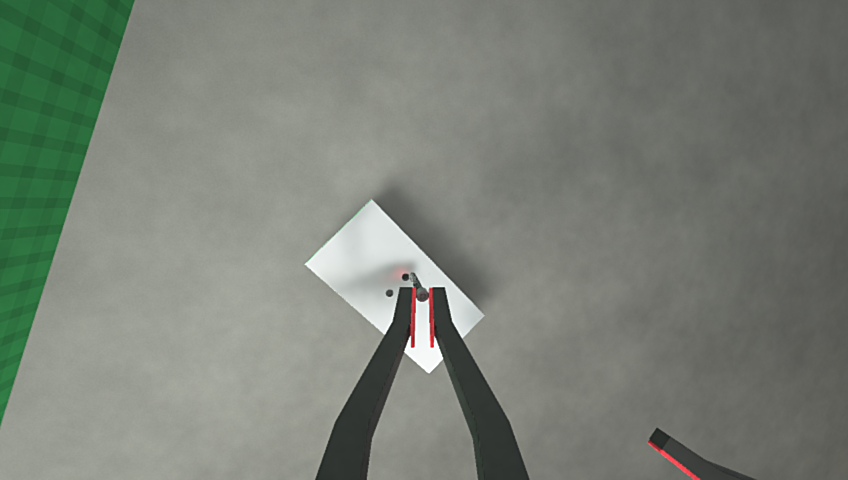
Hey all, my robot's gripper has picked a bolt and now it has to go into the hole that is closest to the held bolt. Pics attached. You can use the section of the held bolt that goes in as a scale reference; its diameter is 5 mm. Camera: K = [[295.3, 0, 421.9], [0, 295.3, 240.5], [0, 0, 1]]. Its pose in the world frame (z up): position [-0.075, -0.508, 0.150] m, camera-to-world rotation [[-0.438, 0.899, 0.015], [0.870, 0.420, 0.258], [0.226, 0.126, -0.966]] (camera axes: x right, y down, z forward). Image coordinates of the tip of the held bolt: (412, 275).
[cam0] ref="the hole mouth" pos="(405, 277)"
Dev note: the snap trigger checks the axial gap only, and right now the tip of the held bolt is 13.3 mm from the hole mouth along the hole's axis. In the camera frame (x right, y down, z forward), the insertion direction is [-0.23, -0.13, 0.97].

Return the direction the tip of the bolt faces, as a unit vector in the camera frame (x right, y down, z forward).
[-0.23, -0.27, 0.94]
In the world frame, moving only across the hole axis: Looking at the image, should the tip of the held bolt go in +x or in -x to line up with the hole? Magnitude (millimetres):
+x, 4.9 mm
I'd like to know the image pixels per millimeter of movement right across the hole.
1.4
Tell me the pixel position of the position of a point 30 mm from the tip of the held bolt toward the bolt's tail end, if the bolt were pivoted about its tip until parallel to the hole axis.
(422, 287)
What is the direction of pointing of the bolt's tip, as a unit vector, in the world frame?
[-0.13, -0.07, -0.99]
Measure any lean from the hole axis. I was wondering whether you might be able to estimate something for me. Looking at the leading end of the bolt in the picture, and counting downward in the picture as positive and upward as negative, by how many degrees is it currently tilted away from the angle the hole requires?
-9°
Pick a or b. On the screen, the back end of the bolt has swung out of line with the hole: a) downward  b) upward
a
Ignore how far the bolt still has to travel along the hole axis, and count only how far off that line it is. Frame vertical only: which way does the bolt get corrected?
Toward the bottom
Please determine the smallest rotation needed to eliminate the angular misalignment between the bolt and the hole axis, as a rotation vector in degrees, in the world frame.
[4, -8, 0]
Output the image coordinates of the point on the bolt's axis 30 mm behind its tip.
(422, 295)
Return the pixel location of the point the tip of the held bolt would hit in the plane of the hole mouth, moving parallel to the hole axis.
(408, 271)
